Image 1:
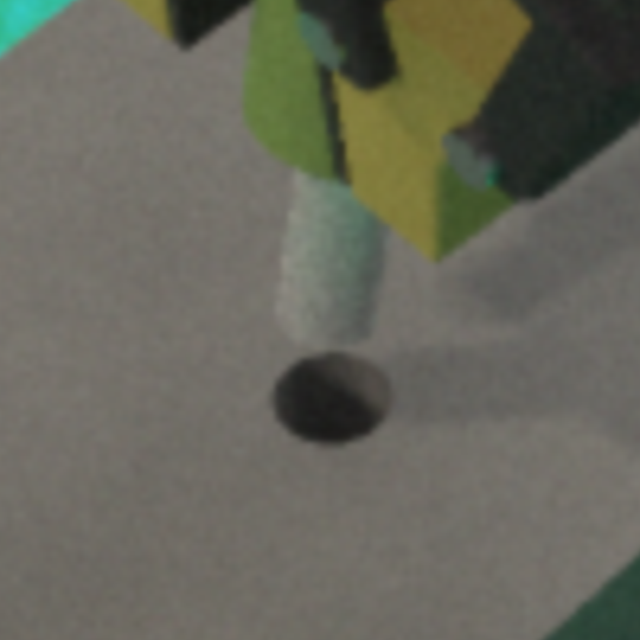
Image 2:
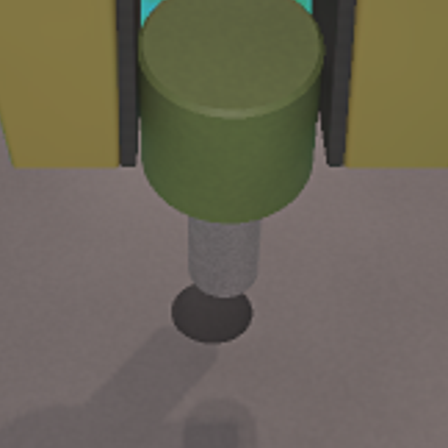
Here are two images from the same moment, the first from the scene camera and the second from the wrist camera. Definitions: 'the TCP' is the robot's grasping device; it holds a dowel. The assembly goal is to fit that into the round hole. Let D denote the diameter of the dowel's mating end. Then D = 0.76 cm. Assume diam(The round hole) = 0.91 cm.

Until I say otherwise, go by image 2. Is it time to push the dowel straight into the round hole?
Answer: No. Swing the dowel's upper end 9° to the far side, pivoting on its tip. Shift the dowel 1.2 mm left. Then guide it straight in.
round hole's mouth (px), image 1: [332, 398]
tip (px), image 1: [326, 319]
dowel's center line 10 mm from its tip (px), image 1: [341, 215]
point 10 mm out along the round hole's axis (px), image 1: [330, 304]
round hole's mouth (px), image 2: [211, 311]
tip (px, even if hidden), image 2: [223, 270]
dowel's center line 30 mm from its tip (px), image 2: [229, 84]
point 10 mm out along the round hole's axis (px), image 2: [213, 248]
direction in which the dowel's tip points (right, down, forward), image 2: [0.01, 0.69, 0.73]
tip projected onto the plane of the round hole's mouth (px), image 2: [222, 315]
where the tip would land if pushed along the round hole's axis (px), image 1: [328, 386]
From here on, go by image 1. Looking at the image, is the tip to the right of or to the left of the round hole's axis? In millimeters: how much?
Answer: left, 0.3 mm
